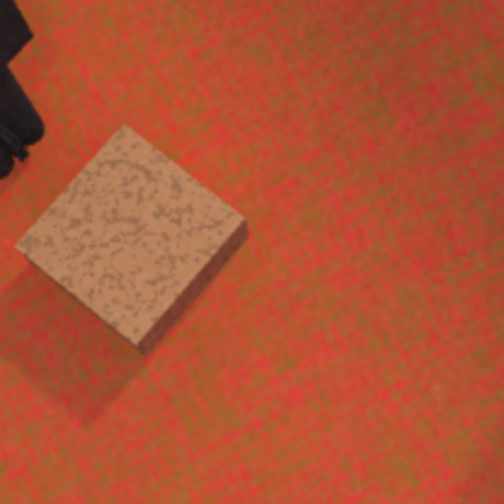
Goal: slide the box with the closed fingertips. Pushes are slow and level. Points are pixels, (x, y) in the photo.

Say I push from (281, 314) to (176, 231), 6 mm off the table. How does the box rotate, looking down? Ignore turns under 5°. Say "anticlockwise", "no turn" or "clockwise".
anticlockwise
